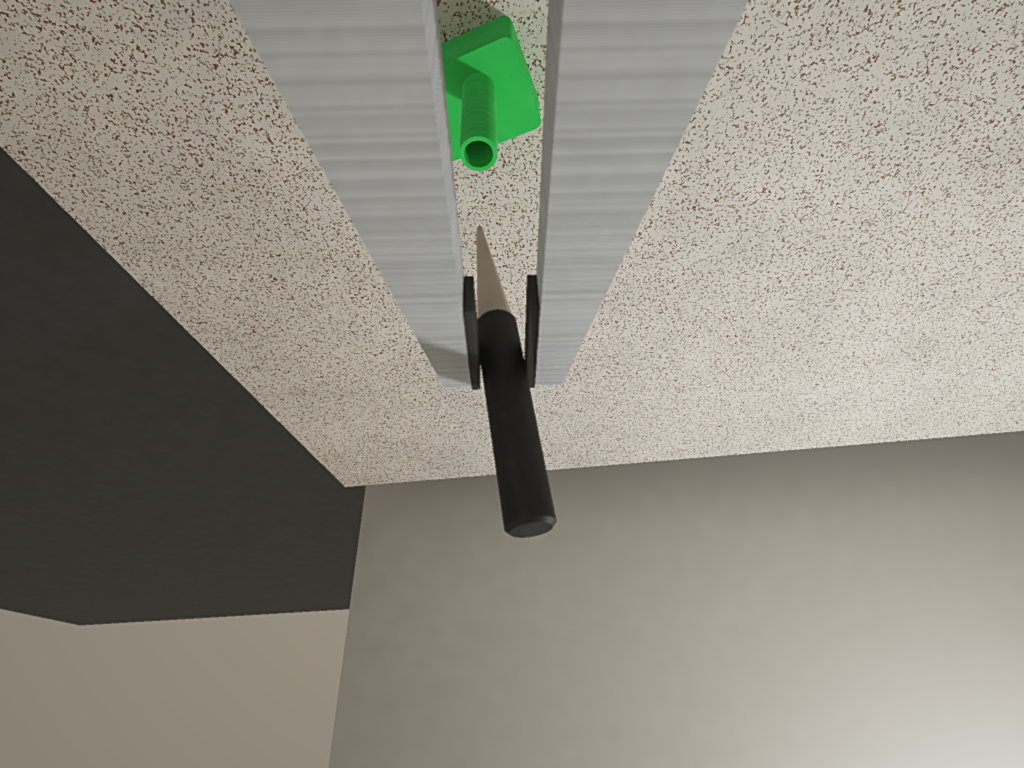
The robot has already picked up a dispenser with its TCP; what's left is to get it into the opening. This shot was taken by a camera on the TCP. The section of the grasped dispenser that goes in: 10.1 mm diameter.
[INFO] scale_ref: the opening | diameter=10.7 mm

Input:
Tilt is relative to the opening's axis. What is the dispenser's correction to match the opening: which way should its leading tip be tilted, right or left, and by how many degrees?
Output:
Right, 7 degrees
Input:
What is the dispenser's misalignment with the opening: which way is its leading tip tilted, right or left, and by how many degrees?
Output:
Left, 7 degrees
